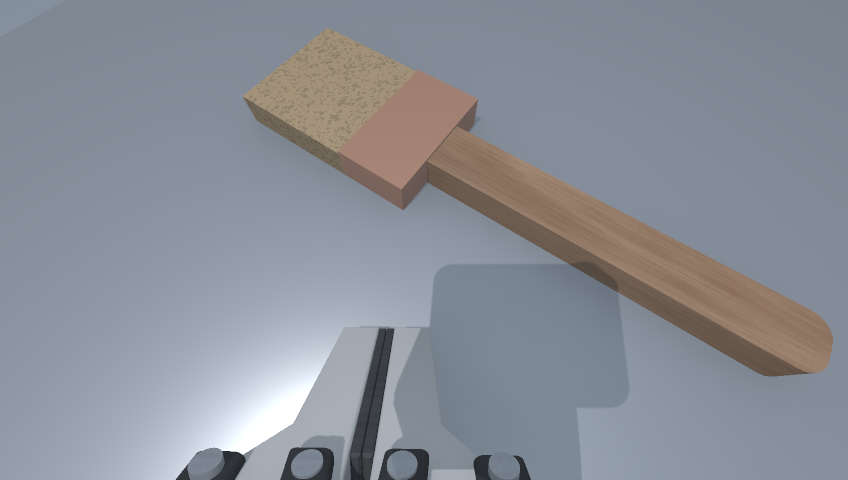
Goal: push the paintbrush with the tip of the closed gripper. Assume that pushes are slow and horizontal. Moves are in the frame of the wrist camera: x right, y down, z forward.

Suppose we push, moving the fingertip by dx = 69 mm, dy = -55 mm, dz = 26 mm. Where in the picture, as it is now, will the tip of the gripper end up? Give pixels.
(595, 164)

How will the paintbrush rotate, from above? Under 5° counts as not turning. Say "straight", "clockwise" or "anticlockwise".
anticlockwise
